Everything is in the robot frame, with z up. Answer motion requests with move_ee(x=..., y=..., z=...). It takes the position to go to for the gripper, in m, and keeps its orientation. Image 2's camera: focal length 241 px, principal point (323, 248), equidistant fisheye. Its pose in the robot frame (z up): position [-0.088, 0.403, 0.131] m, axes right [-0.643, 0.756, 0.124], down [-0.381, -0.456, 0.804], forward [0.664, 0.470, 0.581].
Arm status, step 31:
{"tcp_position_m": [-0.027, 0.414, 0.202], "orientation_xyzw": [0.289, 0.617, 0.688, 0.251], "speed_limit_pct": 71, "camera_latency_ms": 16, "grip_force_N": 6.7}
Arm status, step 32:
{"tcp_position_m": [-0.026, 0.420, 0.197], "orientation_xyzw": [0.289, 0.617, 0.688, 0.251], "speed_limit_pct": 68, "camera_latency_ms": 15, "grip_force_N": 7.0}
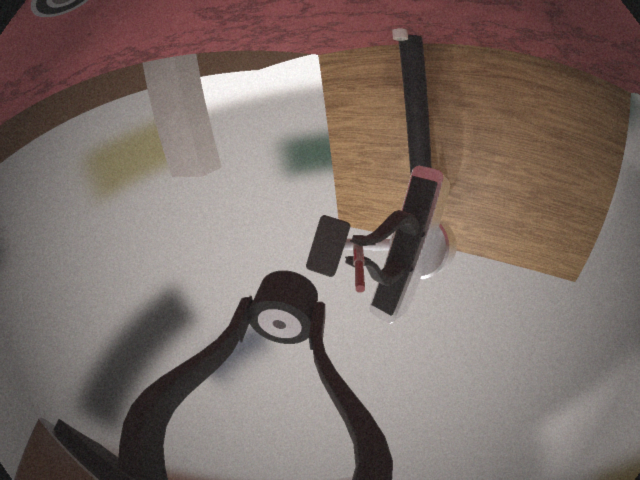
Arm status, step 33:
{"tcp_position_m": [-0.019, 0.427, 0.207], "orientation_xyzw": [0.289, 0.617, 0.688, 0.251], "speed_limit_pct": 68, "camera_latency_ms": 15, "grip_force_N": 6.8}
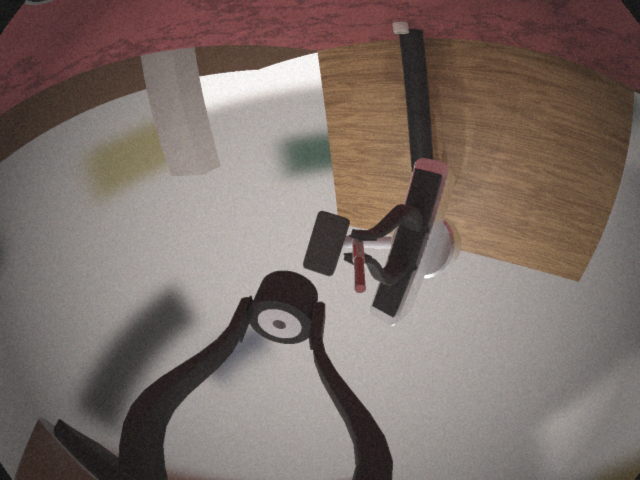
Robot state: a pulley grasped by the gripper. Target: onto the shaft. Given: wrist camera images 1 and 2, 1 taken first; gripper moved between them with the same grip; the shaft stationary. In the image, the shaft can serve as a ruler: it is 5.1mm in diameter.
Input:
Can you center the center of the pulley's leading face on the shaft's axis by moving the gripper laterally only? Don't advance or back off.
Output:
move_ee(x=-0.042, y=0.450, z=0.206)
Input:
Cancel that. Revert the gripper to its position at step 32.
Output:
move_ee(x=-0.026, y=0.420, z=0.197)
